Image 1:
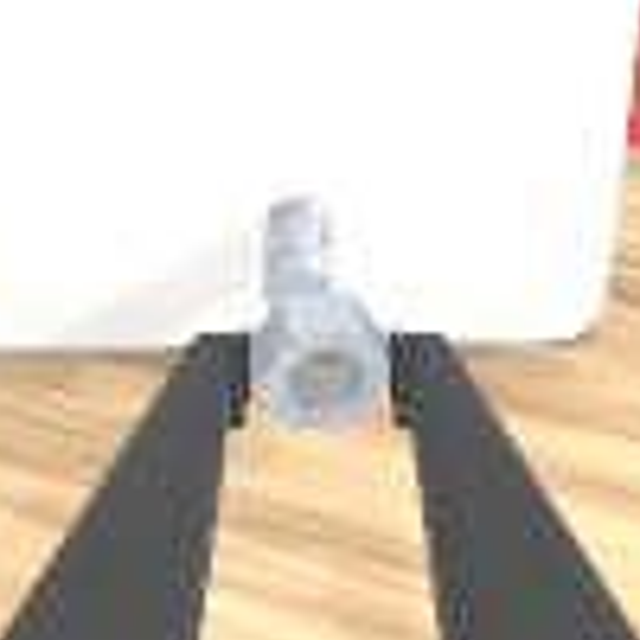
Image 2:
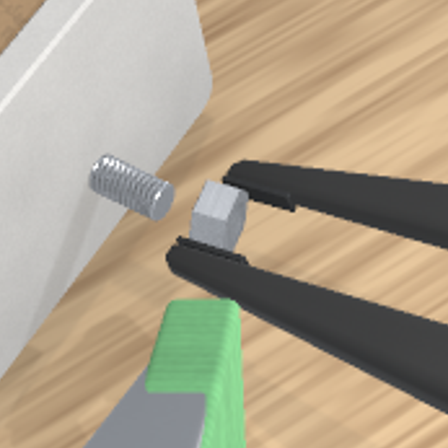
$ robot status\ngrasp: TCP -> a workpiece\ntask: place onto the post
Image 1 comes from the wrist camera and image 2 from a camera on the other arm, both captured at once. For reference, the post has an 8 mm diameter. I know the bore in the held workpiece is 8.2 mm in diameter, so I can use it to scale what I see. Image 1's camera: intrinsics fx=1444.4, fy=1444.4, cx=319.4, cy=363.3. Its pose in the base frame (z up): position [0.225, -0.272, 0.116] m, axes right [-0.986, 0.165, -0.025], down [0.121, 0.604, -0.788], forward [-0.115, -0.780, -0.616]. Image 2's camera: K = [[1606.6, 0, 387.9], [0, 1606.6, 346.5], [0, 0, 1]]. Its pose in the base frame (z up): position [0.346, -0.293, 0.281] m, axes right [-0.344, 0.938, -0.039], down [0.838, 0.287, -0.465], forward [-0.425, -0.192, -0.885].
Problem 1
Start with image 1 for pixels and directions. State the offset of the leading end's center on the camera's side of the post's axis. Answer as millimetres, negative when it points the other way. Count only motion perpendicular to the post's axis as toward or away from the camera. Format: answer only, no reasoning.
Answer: -0.7
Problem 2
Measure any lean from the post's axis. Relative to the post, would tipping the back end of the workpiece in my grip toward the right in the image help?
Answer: No
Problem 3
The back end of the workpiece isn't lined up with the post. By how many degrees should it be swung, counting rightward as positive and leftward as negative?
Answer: -12°
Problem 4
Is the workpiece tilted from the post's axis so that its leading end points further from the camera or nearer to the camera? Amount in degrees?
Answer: nearer, 2 deg
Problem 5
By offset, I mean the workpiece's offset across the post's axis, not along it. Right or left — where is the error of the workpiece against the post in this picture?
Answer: Right
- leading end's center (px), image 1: (313, 339)
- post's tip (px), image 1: (297, 294)
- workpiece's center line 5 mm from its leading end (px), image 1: (323, 370)
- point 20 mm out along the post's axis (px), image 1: (293, 411)
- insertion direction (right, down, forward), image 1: [0.01, -0.62, 0.79]
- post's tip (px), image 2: (163, 203)
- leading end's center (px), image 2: (201, 213)
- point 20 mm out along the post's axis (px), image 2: (252, 246)
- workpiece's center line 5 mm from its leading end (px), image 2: (226, 220)
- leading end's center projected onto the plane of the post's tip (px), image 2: (170, 198)
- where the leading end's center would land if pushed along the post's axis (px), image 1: (314, 299)
